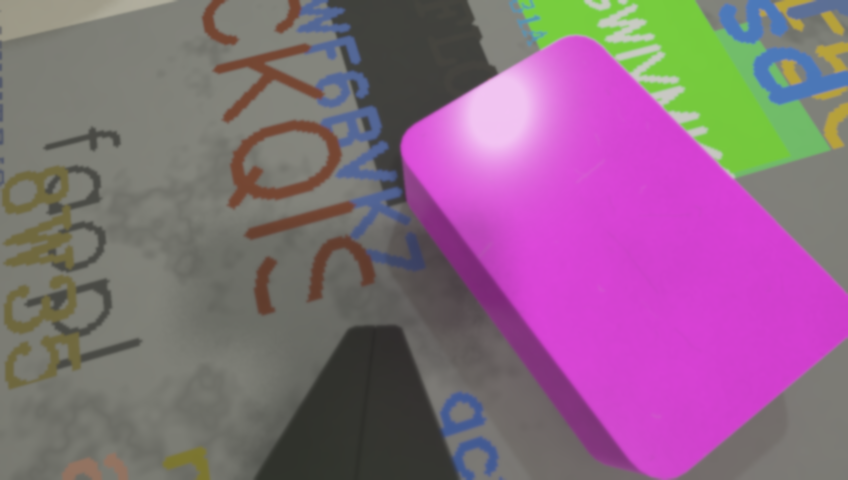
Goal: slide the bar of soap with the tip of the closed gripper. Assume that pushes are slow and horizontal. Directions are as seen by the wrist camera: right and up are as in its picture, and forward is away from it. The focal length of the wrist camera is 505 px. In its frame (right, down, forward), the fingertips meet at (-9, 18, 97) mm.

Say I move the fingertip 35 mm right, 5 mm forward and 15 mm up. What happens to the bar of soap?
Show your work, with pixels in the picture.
The push goes from (376, 331) to (551, 253).
In the picture, it goes mostly right.
The center of mass is at (594, 242). Projected to the push's height, it's at (602, 233).
The push's line passes through the center of mass.
Pushing right, through the center of mass, slides it with almost no turn.
Answer: It slides along with almost no turn.
